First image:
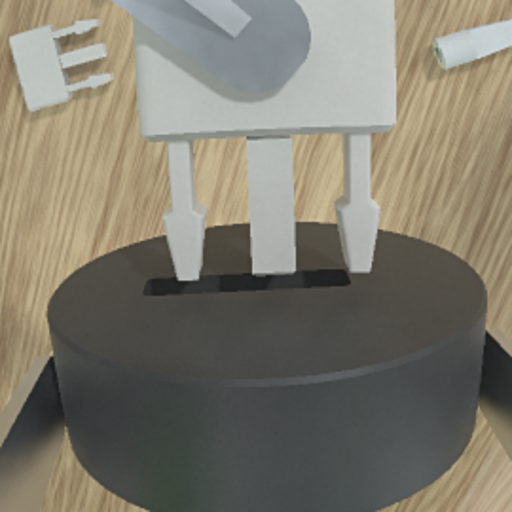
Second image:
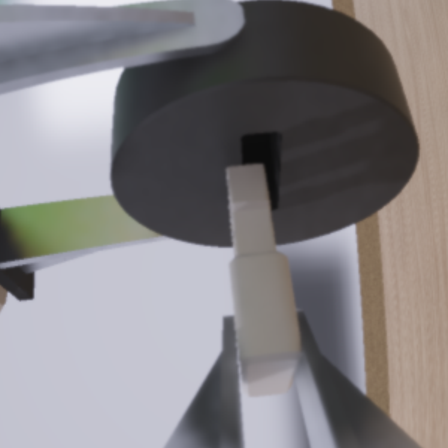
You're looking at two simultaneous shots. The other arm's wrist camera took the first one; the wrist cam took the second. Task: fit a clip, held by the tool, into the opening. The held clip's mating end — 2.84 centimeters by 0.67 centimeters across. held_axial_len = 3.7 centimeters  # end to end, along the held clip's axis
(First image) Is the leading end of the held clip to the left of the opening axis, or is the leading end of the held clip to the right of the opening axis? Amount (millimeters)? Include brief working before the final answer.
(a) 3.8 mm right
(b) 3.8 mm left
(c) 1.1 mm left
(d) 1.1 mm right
Leading end at (273, 268), opening at (246, 281)
Gap along the axis ≈ 3.0 mm
Pushed straight in, it lands at (274, 289)
Its miss has a component of 27.4 px right
Scale that way ≈ 7.21 px/mm
Offset = 27.4 / 7.21 = 3.8 mm
Answer: a
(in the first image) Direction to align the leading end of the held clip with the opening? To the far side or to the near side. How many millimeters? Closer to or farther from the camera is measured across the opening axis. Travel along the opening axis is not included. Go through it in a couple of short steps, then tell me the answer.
The first image: leading end at (273, 268), opening at (246, 281)
The second image: leading end at (245, 200), opening at (261, 176)
Let g be the gap along the axis, d the offset away from the first image's camera, and s the offset to the right in the first image
s ≈ 3.8 mm
In the first image it looks 1.6 mm out along the axis: 0.94 g + 0.34 d - 0.01 s = 1.6
In the second image it looks -3.7 mm across the axis (right is positive): 1.0 d - 0.08 s = -3.7
Solving: g = 3.0 mm, d = -3.4 mm
Answer: 3.4 mm to the far side
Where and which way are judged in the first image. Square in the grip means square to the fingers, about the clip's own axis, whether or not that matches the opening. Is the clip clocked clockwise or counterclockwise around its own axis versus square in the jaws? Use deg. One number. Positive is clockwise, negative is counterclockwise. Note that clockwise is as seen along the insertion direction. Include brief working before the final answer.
Across its leading end, its midline runs from (179, 273) to (367, 264)
Square in the fingers, that would run from (179, 273) to (367, 264)
So it's rolled about 0°
Answer: 0
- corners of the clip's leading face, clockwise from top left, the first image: (181, 265), (363, 257), (371, 271), (177, 280)
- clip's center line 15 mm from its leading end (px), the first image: (269, 158)
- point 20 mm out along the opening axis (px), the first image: (239, 140)
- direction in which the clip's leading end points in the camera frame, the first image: [0.04, 0.94, 0.35]
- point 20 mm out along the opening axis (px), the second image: (272, 270)
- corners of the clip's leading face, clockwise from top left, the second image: (226, 167), (263, 163), (261, 227), (231, 230)
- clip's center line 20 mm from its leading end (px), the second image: (257, 294)
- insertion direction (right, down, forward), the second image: [-0.10, -0.93, 0.36]
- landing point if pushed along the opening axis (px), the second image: (244, 187)
